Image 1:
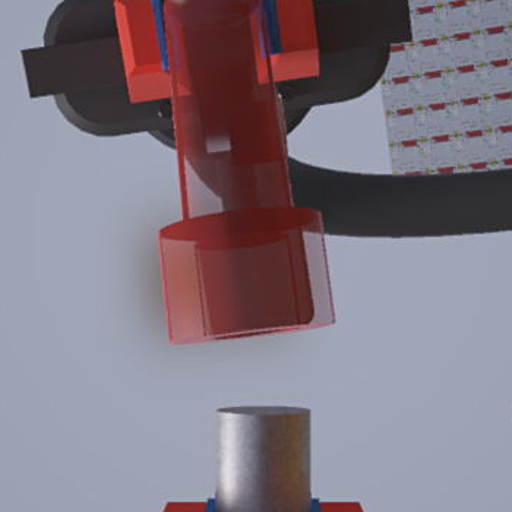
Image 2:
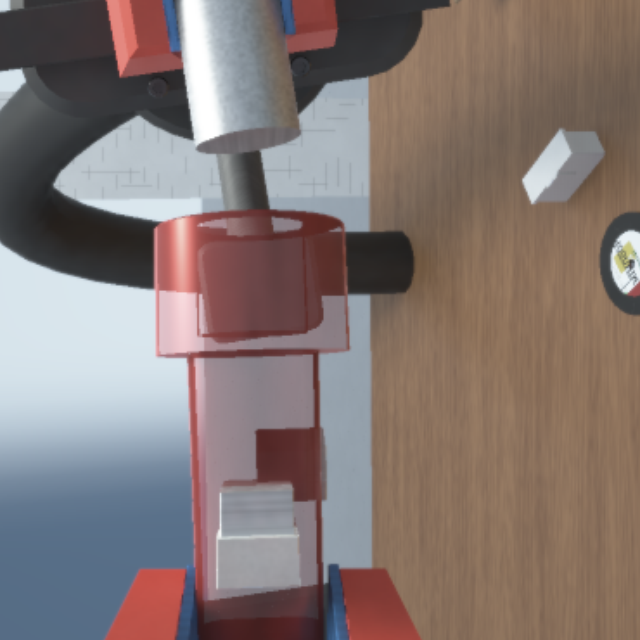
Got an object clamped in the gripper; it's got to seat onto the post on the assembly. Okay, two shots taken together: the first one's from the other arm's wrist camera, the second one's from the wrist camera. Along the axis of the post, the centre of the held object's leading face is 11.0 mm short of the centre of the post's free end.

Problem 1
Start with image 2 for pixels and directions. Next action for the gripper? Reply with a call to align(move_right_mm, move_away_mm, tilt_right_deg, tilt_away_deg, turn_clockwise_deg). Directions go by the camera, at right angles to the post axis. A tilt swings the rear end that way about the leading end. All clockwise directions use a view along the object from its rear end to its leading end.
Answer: align(1.5, -0.9, 7, 3, 0)
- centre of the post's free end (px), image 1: (263,410)
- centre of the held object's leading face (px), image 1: (252,334)
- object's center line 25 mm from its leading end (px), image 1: (233,169)
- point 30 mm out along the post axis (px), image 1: (263,206)
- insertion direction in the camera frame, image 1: [0.00, 0.99, -0.12]
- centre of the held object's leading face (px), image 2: (249,226)
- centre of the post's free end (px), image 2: (248,141)
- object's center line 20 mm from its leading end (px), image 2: (254,382)
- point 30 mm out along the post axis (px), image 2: (284,371)
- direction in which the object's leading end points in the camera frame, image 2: [-0.03, -0.99, 0.15]
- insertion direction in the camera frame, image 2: [-0.15, -0.98, 0.10]
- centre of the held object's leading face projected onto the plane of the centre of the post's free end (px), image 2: (237,144)
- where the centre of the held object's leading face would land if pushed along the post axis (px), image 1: (252,410)
